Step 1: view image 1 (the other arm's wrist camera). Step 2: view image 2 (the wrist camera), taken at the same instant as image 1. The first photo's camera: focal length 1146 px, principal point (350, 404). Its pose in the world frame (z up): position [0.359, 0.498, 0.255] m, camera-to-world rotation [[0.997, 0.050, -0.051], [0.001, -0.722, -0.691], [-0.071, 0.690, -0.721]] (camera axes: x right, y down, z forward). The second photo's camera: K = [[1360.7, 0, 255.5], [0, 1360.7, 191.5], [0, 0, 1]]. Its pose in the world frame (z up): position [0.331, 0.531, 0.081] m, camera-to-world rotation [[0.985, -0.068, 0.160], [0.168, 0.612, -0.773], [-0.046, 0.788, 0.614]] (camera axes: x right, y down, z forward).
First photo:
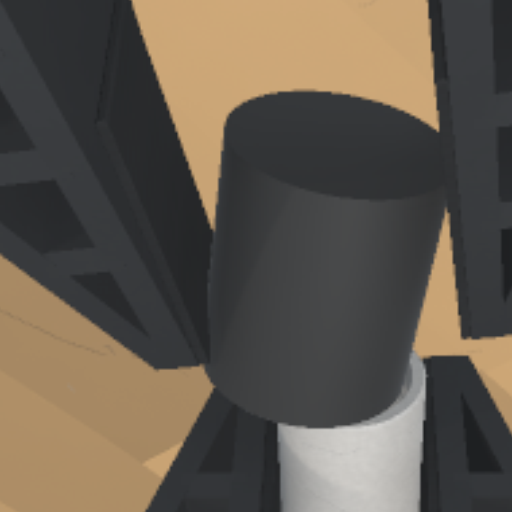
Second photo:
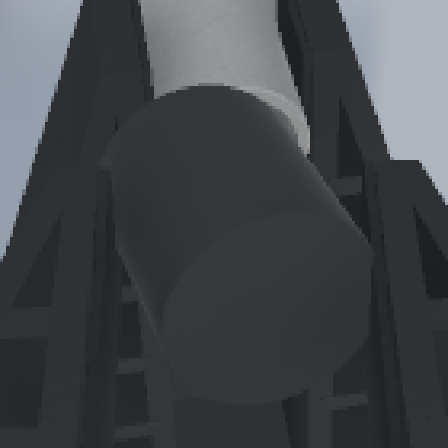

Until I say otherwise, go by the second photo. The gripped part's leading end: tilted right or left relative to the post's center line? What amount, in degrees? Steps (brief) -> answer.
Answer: Leading end at (195, 173)
20 mm back along its center line: (256, 281)
If it were straight, that would be at (223, 306)
The difference has a component of 38.0 px right
At about 10.76 px/mm, that's 38.0 / 10.76 = 3.5 mm
Its rear end leans asin(3.5 / 20) = 10° that way, so its leading end points left
Answer: 10° left
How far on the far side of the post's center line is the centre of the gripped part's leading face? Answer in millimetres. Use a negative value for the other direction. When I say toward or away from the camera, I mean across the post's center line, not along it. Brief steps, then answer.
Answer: The second photo: leading end at (195, 173), post at (237, 150)
The first photo: leading end at (303, 364), post at (350, 374)
Let g be the gap along the axis, d the offset away from the second photo's camera, and s the offset to the right in the second photo
s ≈ -4.9 mm
In the second photo it looks 1.3 mm out along the axis: 0.62 g + 0.78 d + 0.02 s = 1.3
In the first photo it looks 1.1 mm out along the axis: 0.73 g - 0.68 d + 0.1 s = 1.1
Solving: g = 2.2 mm, d = 0.0 mm
Answer: 0.0
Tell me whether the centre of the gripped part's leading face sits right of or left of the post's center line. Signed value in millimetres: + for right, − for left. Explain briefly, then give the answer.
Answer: Leading end at (195, 173), post at (237, 150)
Gap along the axis ≈ 2.2 mm
Pushed straight on, it lands at (192, 161)
Its miss has a component of 46.1 px left
Scale that way ≈ 9.47 px/mm
Offset = 46.1 / 9.47 = 4.9 mm
Answer: -4.9
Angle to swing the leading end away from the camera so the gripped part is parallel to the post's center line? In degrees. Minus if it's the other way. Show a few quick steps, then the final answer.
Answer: Leading end at (195, 173)
20 mm back along its center line: (256, 281)
If it were straight, that would be at (223, 306)
The difference has a component of 13.8 px toward the camera
At about 7.69 px/mm, that's 13.8 / 7.69 = 1.8 mm
Its rear end leans asin(1.8 / 20) = 5° that way, so its leading end points away from the camera
Answer: -5
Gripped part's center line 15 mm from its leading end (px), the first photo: (325, 238)
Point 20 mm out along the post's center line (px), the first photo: (350, 217)
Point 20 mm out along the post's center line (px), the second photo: (270, 278)
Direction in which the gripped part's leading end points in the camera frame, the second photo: [-0.32, -0.51, 0.80]
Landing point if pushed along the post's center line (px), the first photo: (304, 379)
